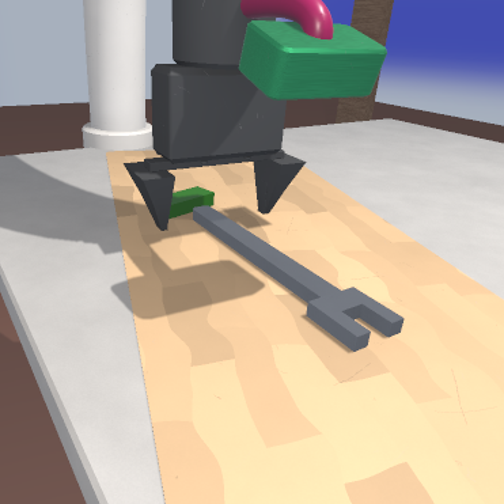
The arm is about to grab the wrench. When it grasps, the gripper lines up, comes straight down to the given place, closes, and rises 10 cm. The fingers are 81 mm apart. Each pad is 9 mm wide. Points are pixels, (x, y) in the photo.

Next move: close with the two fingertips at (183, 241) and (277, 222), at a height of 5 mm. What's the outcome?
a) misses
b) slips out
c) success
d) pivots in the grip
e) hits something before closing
c
